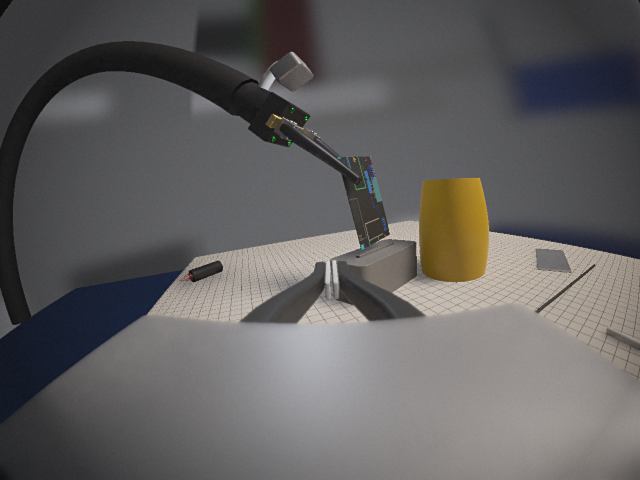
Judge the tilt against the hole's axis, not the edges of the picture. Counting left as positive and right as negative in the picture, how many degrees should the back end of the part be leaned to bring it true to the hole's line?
-9°

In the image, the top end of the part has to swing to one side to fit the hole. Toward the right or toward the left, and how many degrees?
Toward the right, 9°
